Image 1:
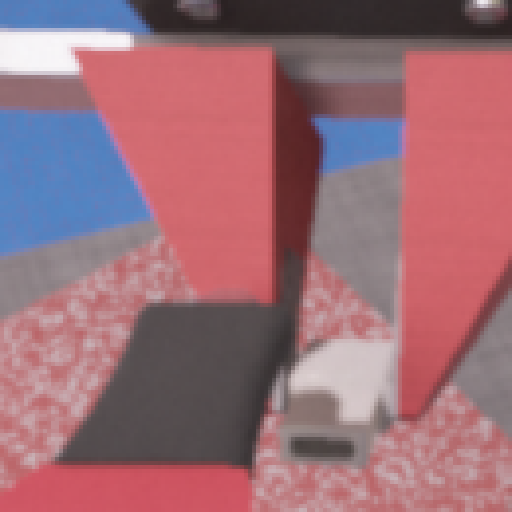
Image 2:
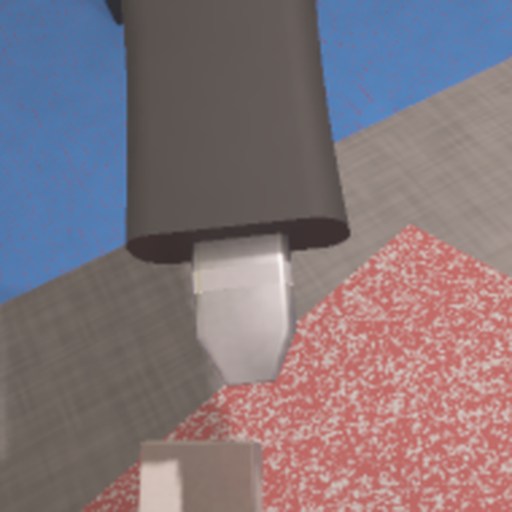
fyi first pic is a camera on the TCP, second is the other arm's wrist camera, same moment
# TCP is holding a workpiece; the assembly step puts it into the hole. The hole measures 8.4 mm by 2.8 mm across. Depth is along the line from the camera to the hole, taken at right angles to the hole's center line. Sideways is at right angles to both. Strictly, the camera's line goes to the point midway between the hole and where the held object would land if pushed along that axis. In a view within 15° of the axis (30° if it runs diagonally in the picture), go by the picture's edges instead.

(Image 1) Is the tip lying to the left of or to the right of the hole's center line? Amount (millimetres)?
17.8 mm left

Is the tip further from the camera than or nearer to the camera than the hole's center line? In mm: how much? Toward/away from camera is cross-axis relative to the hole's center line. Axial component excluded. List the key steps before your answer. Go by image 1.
Image 1: tip at [231, 292], hole at [322, 448]
Image 2: tip at [251, 383], hole at [204, 441]
Let g be the gap along the axis, d the offset away from image 1's camera, and s the offset to the right in image 1
s ≈ -17.8 mm
In image 1 it looks -12.4 mm out along the axis: 0.51 g + 0.85 d + 0.11 s = -12.4
In image 2 it looks 4.3 mm out along the axis: 1.0 g - 0.04 d - 0.04 s = 4.3
Solving: g = 3.0 mm, d = -14.1 mm
Answer: 14.1 mm nearer
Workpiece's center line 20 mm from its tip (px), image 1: [198, 371]
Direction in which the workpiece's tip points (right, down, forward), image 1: [0.03, -0.46, 0.89]
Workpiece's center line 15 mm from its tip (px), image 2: [235, 187]
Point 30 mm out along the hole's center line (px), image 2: [211, 150]
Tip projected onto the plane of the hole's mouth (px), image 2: [250, 425]
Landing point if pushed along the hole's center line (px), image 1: [238, 282]
